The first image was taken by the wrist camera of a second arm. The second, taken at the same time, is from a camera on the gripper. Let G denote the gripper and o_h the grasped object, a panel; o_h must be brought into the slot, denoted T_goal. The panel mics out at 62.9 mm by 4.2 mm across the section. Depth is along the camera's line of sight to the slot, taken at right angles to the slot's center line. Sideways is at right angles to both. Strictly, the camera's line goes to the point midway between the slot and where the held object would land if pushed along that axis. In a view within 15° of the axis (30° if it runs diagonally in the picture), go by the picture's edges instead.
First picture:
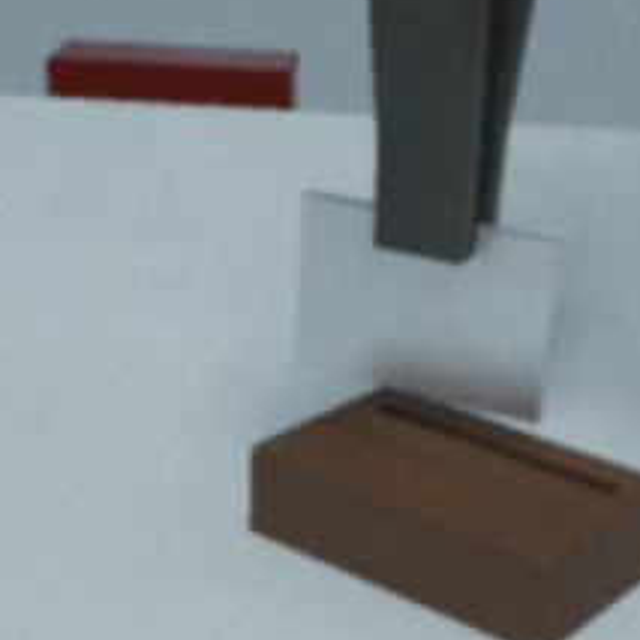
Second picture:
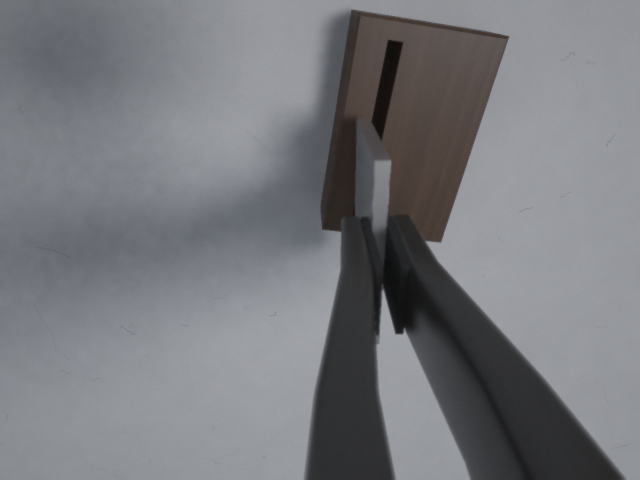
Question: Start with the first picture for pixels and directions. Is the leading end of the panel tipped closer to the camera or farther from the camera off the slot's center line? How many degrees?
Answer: 0.0°
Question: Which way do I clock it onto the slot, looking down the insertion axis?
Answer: Clockwise
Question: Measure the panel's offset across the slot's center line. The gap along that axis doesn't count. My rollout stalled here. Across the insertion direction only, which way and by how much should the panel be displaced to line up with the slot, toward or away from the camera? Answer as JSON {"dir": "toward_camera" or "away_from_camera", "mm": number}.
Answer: {"dir": "toward_camera", "mm": 14.0}
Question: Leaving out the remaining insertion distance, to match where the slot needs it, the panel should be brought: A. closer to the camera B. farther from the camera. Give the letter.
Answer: A
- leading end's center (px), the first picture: (415, 390)
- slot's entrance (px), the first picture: (493, 446)
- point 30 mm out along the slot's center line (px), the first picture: (506, 320)
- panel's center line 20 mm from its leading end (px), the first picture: (421, 308)
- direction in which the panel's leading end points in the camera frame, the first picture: [-0.04, 0.90, 0.44]
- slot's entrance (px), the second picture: (375, 137)
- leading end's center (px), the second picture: (360, 202)
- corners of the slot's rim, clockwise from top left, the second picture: (387, 39), (403, 42), (365, 216), (352, 215)
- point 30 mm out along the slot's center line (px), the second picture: (390, 167)
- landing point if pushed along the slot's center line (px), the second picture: (358, 195)
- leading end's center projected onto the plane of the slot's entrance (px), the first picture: (413, 415)
